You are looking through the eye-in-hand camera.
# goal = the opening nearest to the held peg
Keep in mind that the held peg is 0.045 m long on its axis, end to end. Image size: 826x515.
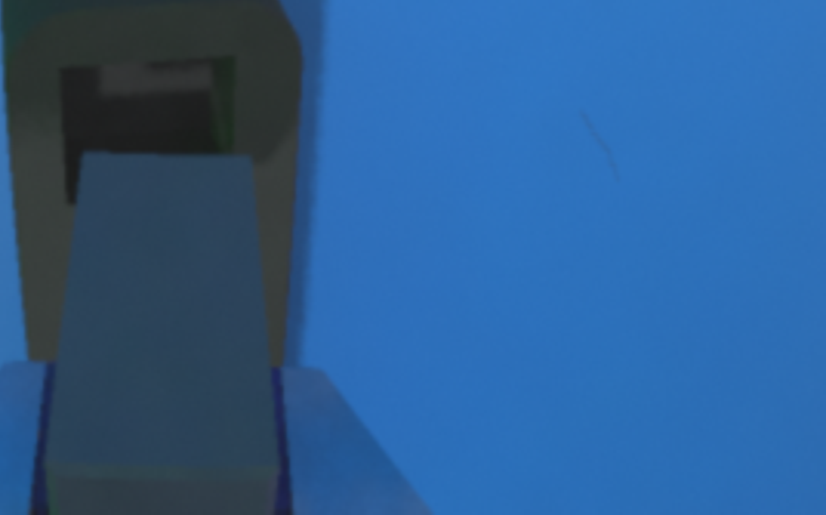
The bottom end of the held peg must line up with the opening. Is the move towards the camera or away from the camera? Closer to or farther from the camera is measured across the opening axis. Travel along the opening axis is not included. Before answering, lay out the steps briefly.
Tip at [166, 213], opening at [149, 133]
Gap along the axis ≈ 11.6 mm
Pushed straight in, it lands at [151, 155]
Its miss has a component of 21.1 px away from the camera
Scale that way ≈ 6.65 px/mm
Offset = 21.1 / 6.65 = 3.2 mm
Final answer: Towards
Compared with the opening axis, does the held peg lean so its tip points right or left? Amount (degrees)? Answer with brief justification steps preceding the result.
Tip at [166, 213]
30 mm back along its center line: [162, 411]
If it were straight, that would be at [217, 406]
The difference has a component of 54.5 px left
At about 11.16 px/mm, that's 54.5 / 11.16 = 4.9 mm
Its back end leans asin(4.9 / 30) = 9° that way, so its tip points right
Final answer: Right, 9°
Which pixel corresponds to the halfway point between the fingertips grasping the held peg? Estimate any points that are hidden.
[163, 376]
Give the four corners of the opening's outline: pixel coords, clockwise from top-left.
[59, 67], [235, 55], [232, 192], [66, 205]
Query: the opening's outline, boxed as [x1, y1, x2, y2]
[59, 55, 235, 205]
